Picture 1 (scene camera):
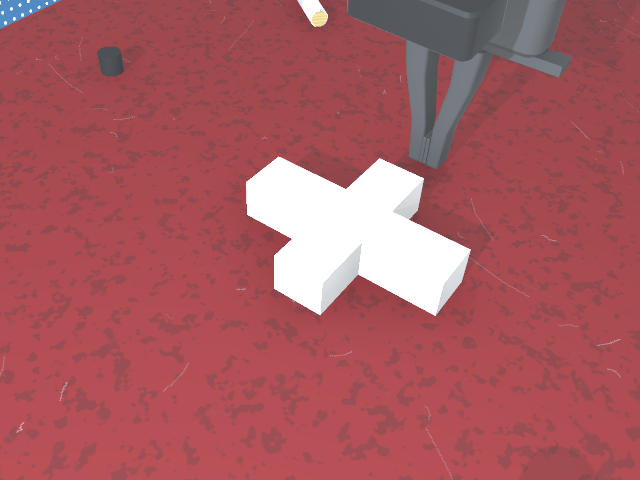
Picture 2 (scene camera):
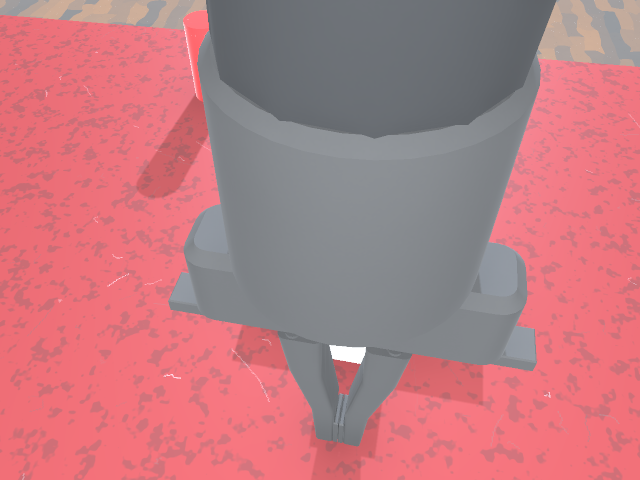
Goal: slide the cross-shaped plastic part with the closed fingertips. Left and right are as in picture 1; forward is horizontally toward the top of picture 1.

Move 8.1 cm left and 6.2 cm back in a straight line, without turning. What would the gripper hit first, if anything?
The cross-shaped plastic part
